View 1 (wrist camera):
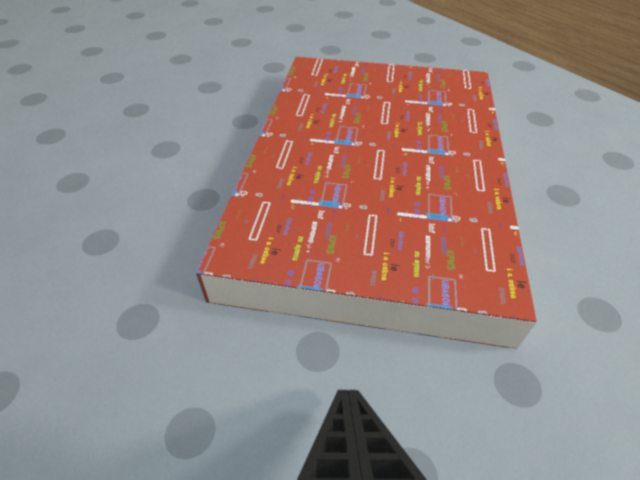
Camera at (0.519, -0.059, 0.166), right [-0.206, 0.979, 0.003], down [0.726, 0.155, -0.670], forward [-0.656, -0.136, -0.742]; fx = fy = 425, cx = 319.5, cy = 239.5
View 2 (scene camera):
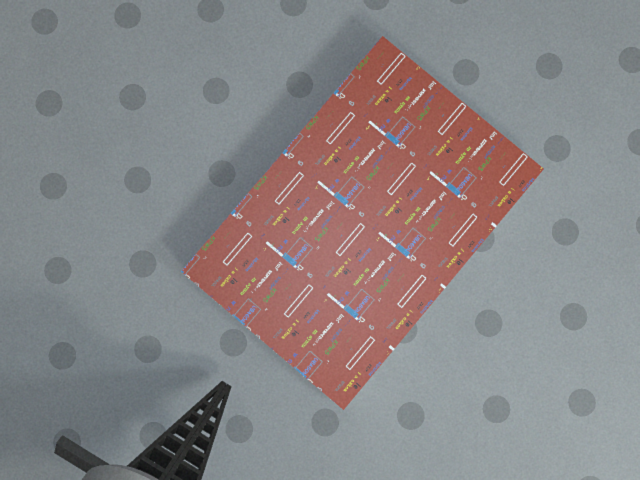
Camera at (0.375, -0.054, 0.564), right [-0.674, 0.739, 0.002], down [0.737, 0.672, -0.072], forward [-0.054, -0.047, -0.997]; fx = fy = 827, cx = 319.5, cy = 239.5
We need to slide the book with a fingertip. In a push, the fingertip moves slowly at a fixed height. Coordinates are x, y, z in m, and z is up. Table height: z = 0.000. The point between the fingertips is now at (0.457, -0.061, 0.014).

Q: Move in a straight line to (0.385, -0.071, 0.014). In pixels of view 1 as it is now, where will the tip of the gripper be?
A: (352, 246)

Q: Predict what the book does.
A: It slides along with almost no turn.
